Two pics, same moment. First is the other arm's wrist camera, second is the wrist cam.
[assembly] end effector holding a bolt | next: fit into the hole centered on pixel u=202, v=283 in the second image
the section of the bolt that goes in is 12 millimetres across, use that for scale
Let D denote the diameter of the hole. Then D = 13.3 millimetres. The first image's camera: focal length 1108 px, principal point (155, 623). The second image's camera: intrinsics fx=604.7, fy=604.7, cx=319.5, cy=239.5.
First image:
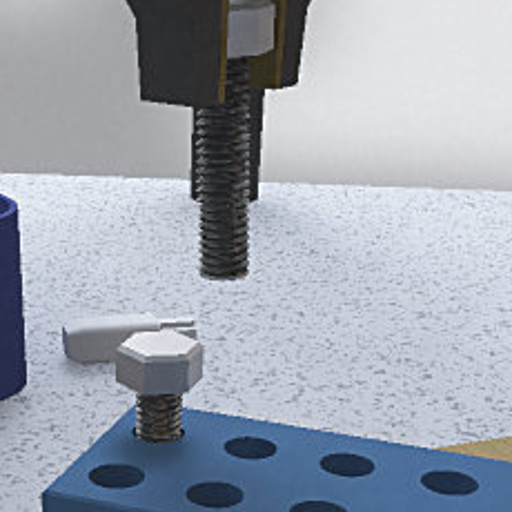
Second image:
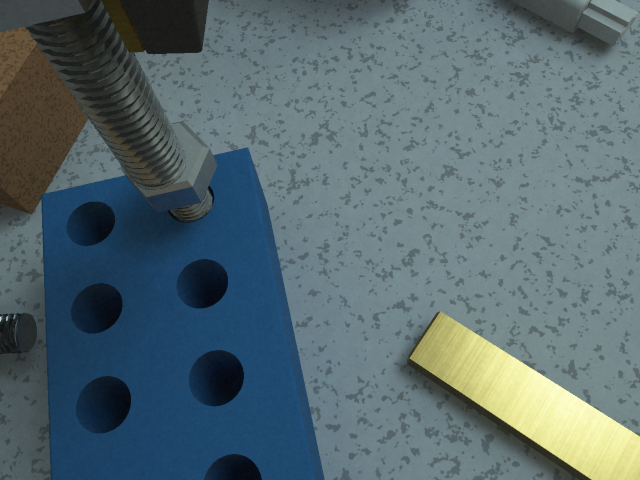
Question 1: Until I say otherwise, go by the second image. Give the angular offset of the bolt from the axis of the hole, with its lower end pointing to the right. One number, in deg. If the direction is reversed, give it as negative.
1.1
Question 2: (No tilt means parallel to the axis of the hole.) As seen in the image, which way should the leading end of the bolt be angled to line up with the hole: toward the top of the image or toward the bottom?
top
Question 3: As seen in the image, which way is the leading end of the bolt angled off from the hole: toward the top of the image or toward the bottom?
bottom
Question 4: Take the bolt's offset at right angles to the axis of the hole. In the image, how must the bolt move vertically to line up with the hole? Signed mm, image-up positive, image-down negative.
-10.4 mm
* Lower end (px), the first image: (223, 274)
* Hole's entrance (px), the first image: (250, 447)
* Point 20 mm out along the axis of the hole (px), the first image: (255, 370)
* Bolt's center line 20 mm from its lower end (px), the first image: (223, 183)
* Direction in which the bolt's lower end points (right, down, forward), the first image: [0.04, 0.84, 0.55]
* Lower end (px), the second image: (158, 166)
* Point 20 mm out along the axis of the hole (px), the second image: (179, 253)
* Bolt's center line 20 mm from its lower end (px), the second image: (119, 100)
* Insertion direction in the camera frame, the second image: [0.07, 0.40, 0.91]
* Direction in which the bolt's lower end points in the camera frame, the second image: [0.09, 0.44, 0.89]
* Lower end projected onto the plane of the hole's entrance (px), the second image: (207, 245)
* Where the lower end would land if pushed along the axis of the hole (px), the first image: (215, 436)
